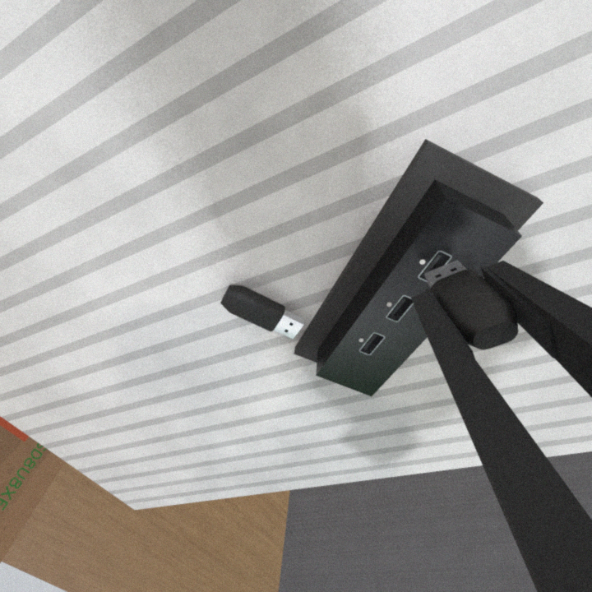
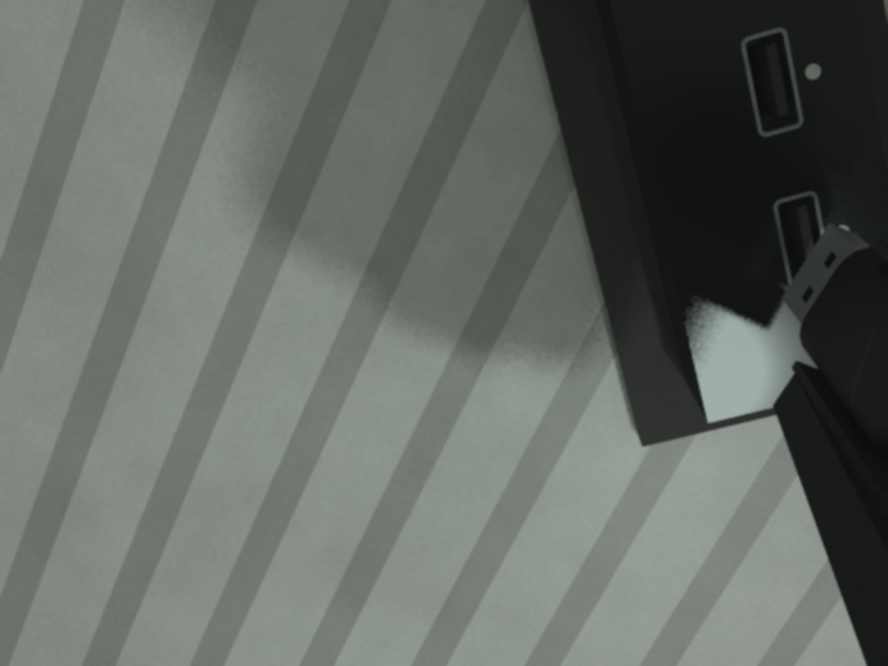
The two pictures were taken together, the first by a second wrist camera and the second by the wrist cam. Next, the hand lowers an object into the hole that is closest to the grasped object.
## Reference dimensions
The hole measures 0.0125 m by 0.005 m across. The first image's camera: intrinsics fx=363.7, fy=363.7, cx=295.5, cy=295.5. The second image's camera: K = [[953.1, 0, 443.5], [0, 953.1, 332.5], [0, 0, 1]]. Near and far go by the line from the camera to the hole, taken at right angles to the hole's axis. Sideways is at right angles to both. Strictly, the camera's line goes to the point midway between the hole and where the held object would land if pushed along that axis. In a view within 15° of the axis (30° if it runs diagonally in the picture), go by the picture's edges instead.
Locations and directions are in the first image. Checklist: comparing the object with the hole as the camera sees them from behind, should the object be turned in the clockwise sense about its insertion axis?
No
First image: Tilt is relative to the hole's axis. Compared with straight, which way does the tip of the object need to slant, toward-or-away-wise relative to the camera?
Toward the camera
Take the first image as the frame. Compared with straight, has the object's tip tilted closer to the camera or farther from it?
Farther from the camera.
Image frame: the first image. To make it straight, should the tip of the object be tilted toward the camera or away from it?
The tip should be tilted 7° toward the camera.
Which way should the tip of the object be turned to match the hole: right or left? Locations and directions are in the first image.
Right
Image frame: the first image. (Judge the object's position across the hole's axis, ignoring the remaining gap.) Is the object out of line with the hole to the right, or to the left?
right
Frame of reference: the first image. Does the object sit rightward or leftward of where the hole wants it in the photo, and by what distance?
Rightward, 1.9 mm
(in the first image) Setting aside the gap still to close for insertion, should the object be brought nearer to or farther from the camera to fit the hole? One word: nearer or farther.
farther
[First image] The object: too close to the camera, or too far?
Too close
